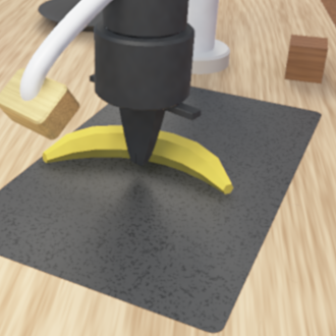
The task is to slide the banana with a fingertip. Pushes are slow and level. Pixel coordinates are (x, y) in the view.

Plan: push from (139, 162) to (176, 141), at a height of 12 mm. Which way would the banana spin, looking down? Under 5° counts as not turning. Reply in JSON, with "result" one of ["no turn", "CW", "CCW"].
{"result": "CCW"}
